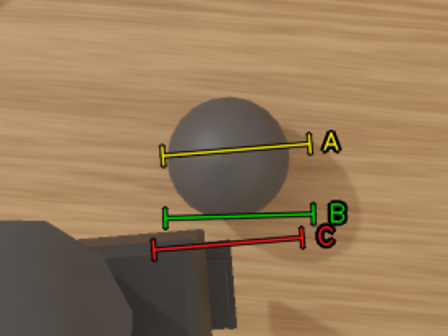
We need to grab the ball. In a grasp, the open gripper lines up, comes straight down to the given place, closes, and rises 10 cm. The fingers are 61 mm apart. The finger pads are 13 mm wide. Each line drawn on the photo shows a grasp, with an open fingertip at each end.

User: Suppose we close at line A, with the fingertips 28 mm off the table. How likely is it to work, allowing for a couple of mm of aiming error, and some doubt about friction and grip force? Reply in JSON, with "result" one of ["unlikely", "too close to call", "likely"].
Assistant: {"result": "likely"}
